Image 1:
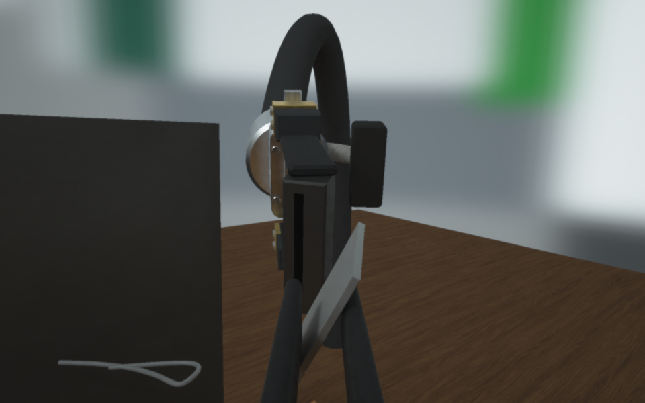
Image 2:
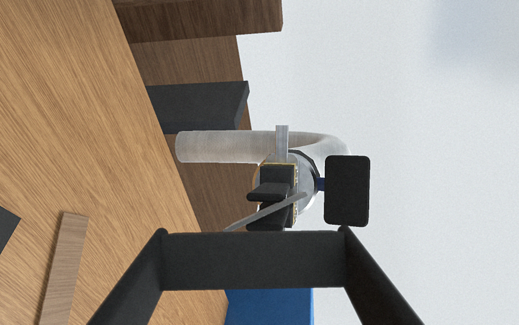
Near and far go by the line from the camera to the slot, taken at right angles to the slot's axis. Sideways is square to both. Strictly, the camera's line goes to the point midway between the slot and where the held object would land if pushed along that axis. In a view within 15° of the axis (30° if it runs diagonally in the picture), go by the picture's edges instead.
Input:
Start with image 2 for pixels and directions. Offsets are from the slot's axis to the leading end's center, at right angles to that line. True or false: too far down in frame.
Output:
False
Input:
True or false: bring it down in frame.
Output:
True
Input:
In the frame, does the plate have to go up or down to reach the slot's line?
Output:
It has to go down in the frame.
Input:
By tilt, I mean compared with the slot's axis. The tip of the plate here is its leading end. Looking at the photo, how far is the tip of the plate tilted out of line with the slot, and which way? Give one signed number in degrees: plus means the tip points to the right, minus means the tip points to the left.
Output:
-5°
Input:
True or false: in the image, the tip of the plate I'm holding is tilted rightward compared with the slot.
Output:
False
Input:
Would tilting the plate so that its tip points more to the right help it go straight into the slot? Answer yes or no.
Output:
yes
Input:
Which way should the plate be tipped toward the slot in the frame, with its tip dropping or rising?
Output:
rising
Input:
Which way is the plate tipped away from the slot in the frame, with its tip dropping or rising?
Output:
dropping
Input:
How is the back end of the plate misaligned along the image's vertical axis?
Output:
Tilted up
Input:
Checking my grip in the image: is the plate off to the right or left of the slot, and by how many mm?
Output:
Right, 1.9 mm
